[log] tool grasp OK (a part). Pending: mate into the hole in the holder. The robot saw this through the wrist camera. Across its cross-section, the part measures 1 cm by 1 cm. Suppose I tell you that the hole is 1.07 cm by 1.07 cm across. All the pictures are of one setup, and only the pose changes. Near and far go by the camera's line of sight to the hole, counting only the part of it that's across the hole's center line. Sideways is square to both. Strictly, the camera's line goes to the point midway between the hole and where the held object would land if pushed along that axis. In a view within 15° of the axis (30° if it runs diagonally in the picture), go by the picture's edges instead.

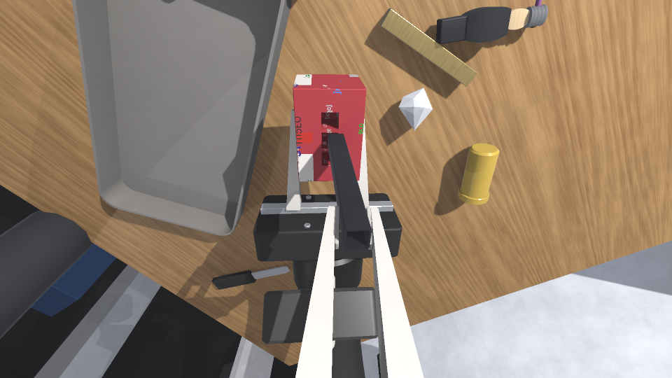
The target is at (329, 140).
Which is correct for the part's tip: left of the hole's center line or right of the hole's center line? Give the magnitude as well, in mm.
Right, 3.7 mm
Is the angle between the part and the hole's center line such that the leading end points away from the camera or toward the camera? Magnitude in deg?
Toward, 1 degree
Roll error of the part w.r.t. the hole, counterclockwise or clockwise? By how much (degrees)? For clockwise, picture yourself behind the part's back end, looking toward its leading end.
0 degrees
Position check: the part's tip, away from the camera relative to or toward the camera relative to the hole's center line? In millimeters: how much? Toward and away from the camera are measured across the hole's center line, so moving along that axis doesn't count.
Away, 0.6 mm

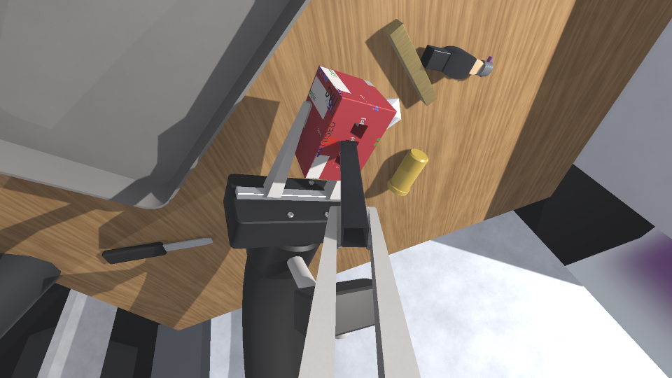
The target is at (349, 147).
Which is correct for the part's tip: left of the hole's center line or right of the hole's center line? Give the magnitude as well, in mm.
Left, 0.9 mm
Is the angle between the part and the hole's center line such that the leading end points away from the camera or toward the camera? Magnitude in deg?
Away, 26 degrees
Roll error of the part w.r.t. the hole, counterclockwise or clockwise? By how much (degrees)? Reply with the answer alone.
Counterclockwise, 21 degrees
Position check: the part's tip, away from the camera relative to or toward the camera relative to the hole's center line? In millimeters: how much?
Toward, 4.1 mm

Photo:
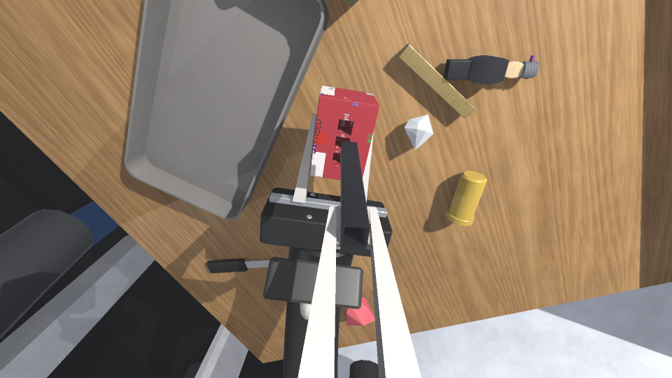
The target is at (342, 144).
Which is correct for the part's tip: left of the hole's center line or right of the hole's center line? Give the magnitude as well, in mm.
Right, 4.3 mm
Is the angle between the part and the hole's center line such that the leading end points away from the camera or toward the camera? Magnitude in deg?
0 degrees
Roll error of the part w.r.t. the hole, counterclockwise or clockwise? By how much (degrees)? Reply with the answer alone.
Counterclockwise, 4 degrees
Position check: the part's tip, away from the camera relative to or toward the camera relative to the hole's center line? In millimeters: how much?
Toward, 6.9 mm

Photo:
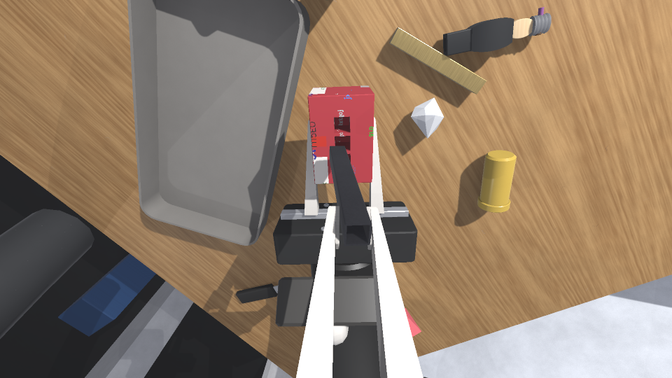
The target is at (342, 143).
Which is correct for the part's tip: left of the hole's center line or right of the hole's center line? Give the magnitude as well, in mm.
Left, 3.7 mm
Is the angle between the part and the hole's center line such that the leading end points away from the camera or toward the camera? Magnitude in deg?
0 degrees
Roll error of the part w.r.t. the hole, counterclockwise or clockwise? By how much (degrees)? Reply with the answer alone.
Clockwise, 3 degrees
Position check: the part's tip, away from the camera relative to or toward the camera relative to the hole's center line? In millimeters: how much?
Away, 2.7 mm

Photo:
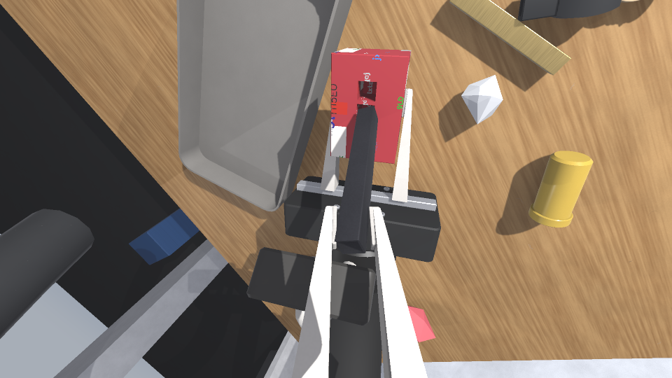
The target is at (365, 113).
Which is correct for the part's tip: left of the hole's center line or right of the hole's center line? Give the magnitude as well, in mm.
Right, 1.7 mm
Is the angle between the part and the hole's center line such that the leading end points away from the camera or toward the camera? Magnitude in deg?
Toward, 15 degrees
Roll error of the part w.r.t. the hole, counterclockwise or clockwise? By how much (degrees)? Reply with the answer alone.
Counterclockwise, 18 degrees
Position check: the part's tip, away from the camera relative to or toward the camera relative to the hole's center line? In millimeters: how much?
Toward, 0.9 mm

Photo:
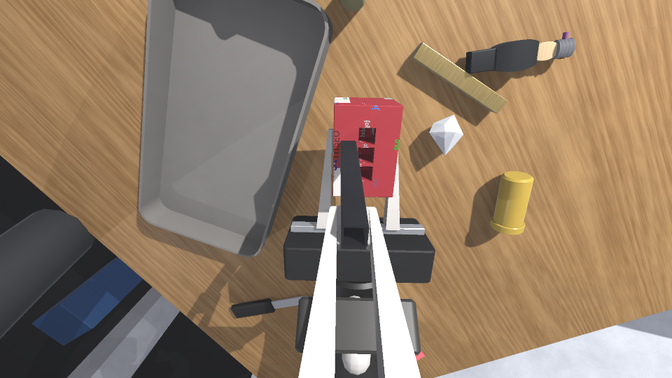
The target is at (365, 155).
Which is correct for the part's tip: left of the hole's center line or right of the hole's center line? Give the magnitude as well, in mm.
Left, 10.3 mm
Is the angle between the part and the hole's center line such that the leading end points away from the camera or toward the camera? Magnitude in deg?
Toward, 5 degrees
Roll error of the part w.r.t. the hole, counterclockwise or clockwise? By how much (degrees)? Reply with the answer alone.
0 degrees
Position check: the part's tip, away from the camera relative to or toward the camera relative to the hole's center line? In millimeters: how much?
Toward, 7.6 mm

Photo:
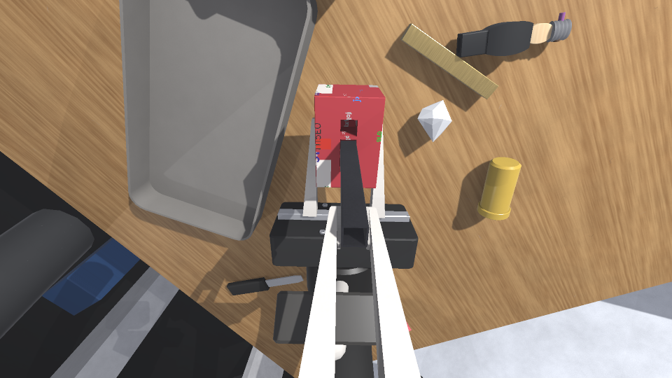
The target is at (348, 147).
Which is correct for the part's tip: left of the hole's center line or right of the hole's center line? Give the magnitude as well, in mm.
0.0 mm
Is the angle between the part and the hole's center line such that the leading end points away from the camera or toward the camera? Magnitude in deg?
0 degrees
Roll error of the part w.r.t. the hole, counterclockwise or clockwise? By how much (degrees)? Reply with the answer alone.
0 degrees
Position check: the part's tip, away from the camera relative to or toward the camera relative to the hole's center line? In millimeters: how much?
0.0 mm

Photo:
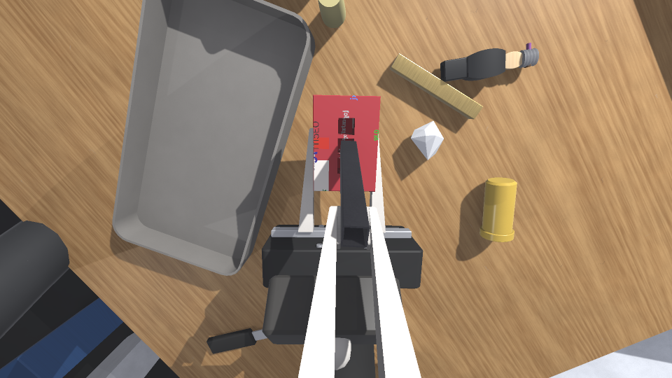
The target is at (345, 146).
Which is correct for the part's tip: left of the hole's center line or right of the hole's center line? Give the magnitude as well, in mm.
Right, 1.4 mm
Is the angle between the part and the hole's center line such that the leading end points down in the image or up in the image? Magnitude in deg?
Up, 15 degrees
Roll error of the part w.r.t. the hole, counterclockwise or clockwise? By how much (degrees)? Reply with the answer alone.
Clockwise, 2 degrees
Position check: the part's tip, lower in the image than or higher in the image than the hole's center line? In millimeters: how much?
Lower, 0.7 mm
